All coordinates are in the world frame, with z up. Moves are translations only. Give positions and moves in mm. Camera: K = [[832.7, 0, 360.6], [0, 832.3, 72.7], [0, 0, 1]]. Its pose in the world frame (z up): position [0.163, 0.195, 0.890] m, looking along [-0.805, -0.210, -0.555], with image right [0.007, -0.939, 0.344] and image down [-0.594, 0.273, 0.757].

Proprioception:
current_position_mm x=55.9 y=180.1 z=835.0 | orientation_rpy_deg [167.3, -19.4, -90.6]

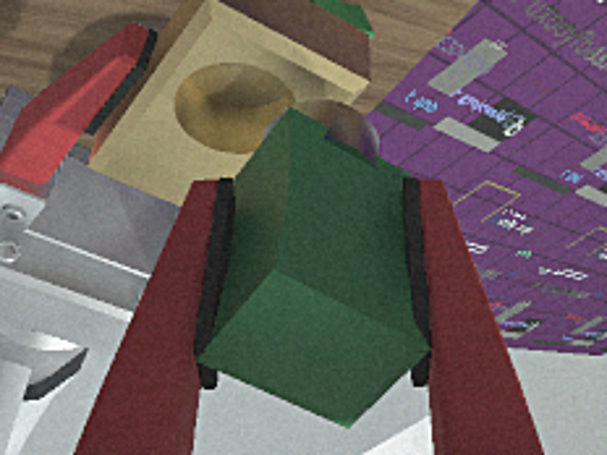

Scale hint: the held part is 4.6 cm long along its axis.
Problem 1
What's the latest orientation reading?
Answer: [167.3, -19.4, -90.6]

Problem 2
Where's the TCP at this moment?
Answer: x=55.9 y=180.1 z=835.0
